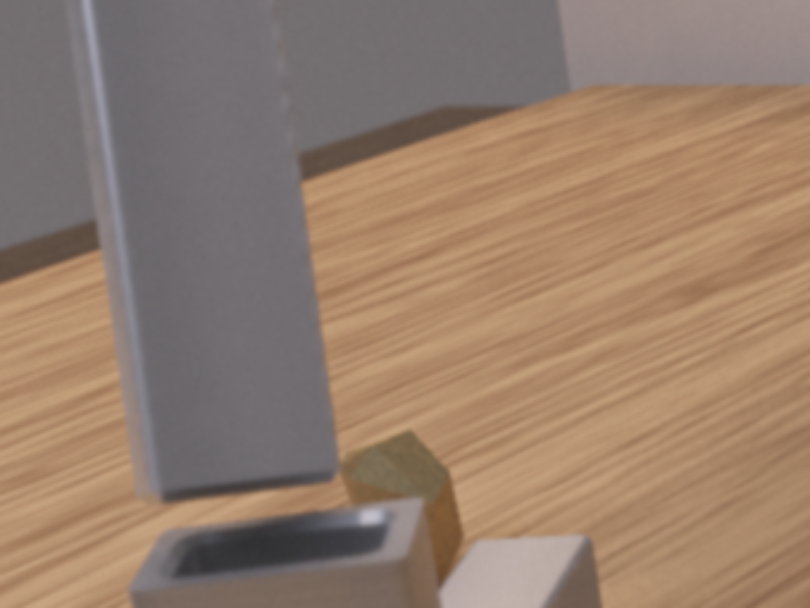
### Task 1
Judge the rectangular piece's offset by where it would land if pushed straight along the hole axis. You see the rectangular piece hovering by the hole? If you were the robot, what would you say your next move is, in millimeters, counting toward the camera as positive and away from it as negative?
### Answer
+5.8 mm

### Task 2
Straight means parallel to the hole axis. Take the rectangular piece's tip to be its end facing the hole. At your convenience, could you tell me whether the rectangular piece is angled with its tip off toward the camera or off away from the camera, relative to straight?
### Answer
Toward

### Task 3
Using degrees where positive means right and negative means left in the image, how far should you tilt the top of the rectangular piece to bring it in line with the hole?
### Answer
-4°

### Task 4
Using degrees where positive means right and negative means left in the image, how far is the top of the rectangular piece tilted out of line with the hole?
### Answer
4°

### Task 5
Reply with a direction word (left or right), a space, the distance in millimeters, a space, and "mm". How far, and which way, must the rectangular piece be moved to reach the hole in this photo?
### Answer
right 2.8 mm

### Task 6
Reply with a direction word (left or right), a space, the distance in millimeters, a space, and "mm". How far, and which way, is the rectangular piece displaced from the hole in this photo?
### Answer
left 2.8 mm
